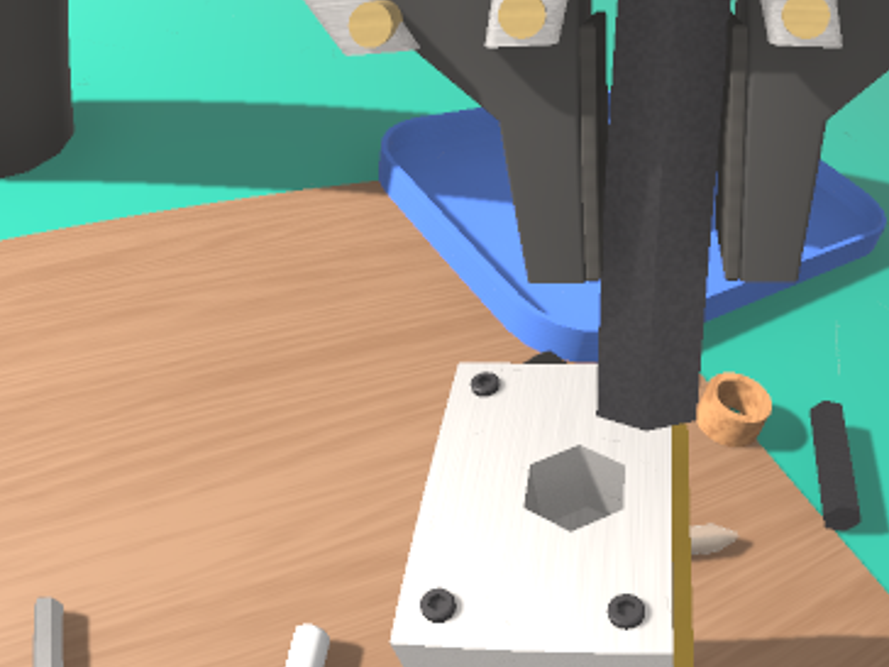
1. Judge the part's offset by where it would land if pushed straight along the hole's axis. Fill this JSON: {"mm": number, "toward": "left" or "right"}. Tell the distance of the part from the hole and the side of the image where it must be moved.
{"mm": 10.1, "toward": "left"}

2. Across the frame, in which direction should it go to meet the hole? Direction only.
left

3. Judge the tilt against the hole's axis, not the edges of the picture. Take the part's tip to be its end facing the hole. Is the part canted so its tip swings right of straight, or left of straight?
Left

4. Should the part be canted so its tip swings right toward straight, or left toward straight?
Right

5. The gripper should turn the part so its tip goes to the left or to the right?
So the tip goes to the right.

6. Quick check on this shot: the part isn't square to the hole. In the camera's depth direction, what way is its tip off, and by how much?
Toward the camera, 20°

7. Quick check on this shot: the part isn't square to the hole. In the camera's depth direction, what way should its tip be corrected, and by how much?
Away from the camera, 20°
